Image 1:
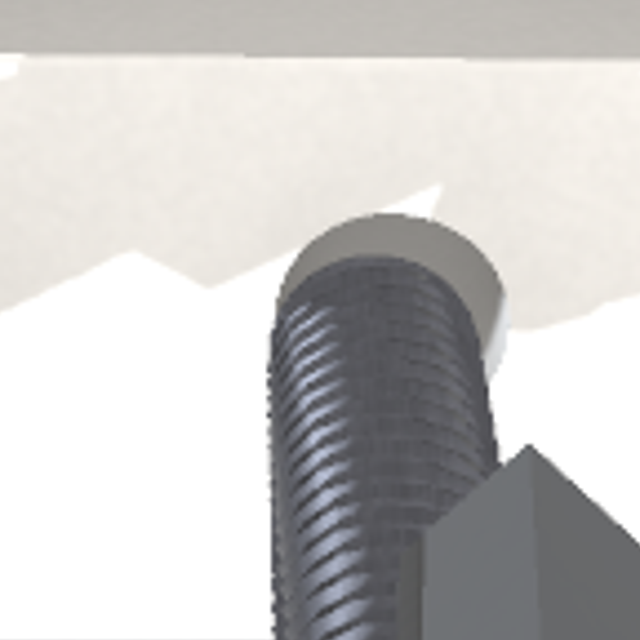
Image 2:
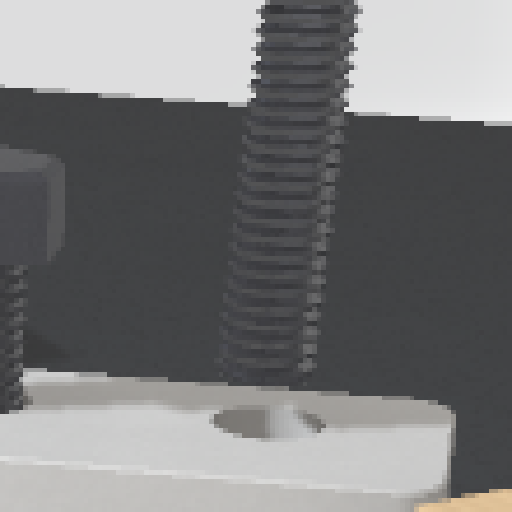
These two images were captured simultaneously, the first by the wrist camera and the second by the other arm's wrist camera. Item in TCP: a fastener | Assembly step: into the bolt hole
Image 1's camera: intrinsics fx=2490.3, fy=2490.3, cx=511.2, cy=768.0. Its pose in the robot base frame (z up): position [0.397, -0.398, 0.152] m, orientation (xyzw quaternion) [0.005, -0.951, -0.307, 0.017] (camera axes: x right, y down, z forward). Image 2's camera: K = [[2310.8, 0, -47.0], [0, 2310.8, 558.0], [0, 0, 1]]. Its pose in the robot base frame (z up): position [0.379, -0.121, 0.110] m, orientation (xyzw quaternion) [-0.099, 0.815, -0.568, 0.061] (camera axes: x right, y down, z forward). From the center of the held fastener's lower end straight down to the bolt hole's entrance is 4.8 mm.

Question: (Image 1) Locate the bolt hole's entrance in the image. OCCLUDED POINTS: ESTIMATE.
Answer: (392, 324)
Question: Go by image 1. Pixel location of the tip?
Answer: (373, 348)
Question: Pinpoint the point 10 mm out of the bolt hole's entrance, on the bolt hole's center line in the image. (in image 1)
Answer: (390, 422)
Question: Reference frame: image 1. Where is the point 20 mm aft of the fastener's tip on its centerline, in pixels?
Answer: (396, 578)
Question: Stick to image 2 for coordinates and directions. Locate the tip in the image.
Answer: (264, 373)
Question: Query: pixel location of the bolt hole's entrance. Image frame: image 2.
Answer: (268, 422)
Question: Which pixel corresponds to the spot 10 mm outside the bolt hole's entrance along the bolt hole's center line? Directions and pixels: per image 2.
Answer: (274, 325)
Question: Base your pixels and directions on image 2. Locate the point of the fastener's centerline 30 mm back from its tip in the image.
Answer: (301, 72)
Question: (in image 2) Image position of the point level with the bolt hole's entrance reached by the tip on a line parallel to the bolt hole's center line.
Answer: (261, 419)
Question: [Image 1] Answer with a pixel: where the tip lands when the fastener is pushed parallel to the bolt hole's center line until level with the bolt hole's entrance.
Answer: (374, 303)
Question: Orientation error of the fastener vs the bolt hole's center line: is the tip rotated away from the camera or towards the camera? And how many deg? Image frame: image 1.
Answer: Towards, 0.6°
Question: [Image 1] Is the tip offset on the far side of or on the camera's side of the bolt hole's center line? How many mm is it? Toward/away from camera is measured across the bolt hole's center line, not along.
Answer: Camera's side, 1.0 mm
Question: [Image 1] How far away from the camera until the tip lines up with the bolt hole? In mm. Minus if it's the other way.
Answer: 1.0
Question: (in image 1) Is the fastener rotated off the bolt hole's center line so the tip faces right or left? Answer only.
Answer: Left
